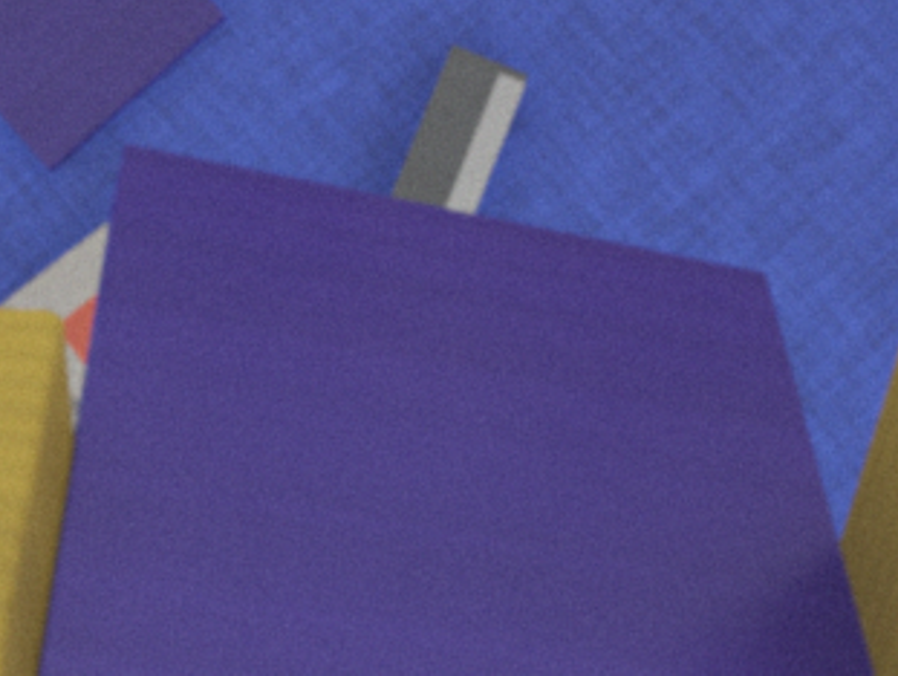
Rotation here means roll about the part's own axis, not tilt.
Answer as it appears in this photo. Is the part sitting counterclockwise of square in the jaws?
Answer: No
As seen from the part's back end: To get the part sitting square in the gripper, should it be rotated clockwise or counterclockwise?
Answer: Counterclockwise
